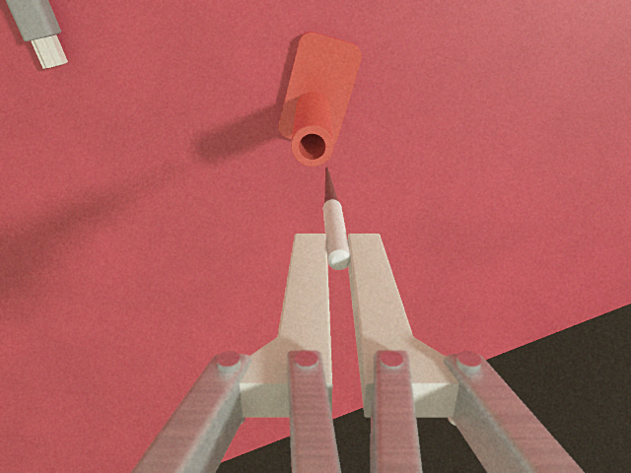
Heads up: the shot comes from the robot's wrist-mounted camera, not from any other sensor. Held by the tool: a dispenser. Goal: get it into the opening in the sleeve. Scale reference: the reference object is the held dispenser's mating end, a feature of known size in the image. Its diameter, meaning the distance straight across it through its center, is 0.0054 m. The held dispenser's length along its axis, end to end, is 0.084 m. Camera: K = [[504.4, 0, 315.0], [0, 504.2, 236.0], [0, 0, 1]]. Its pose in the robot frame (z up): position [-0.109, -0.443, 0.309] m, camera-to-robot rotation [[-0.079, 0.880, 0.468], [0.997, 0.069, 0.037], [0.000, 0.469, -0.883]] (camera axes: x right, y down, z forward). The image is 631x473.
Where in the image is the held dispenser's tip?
(326, 168)

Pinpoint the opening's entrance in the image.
(312, 146)

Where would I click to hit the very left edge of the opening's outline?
(298, 147)

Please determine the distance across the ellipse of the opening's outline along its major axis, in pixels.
27 px

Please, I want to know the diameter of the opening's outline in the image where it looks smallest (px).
26 px

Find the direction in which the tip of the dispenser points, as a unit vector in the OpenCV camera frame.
[-0.02, -0.43, 0.90]

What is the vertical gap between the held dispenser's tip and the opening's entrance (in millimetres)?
17.9 mm

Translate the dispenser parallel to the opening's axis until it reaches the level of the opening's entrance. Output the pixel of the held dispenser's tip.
(326, 154)

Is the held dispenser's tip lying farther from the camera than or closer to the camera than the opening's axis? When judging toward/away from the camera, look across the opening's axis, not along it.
Farther

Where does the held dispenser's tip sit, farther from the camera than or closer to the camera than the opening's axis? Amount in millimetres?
Farther, 3.8 mm

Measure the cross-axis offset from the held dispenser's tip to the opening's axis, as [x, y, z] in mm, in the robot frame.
[-3.1, -6.5, 0.0]

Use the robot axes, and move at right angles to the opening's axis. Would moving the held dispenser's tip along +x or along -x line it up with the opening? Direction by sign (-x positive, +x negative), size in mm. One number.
3.1

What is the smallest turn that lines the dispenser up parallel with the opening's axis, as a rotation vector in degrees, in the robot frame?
[1, 3, 0]

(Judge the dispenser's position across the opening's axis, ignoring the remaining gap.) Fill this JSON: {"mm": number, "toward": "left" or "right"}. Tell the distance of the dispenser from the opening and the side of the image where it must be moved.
{"mm": 6.2, "toward": "left"}

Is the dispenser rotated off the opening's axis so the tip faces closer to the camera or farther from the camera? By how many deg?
Farther, 2°

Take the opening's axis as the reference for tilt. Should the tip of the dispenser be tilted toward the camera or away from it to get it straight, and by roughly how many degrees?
Toward the camera, 2°

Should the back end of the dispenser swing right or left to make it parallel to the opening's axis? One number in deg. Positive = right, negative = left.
-1
